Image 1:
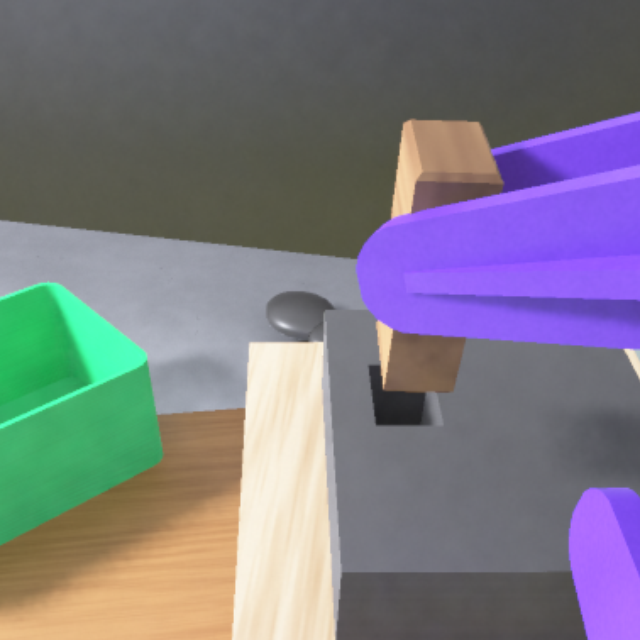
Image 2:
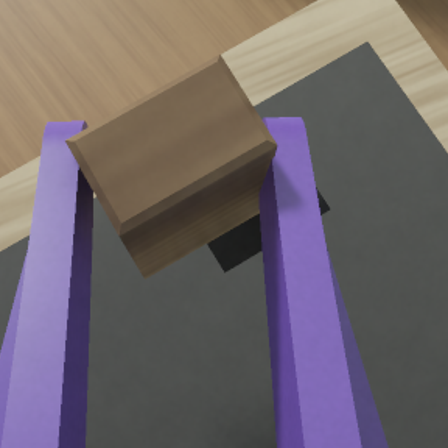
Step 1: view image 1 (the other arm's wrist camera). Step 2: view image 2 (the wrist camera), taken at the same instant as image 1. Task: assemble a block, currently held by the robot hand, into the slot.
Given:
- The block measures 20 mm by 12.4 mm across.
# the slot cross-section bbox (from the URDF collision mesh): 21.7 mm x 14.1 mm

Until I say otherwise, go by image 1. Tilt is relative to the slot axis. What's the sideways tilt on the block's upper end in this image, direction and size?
Right, 1.8°
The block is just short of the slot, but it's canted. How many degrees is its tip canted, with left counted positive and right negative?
+1.8°
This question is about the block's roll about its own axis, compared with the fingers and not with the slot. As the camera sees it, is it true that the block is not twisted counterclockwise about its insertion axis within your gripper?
No
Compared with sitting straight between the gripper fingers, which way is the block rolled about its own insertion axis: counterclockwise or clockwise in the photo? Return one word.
counterclockwise
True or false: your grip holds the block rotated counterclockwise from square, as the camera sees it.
True
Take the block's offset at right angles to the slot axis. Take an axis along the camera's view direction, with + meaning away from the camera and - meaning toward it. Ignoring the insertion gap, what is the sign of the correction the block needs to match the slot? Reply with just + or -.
+
